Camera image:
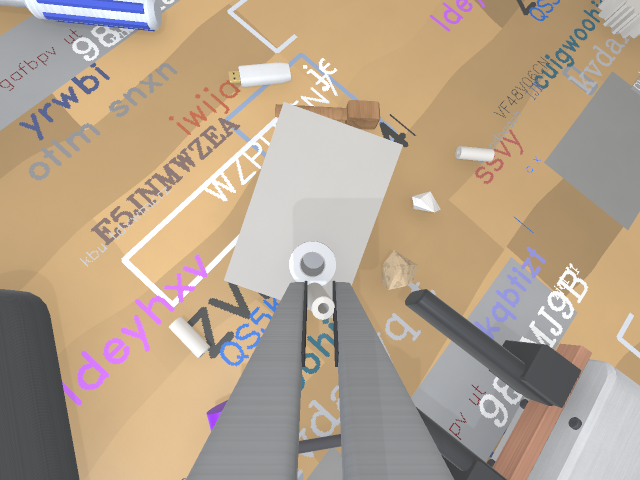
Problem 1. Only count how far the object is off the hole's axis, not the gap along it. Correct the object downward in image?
No
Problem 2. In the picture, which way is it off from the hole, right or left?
right
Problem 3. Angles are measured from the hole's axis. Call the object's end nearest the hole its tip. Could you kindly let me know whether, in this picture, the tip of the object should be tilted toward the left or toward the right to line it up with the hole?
The tip should be tilted toward the right.
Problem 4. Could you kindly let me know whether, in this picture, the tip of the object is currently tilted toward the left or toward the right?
The tip is tilted toward the left.
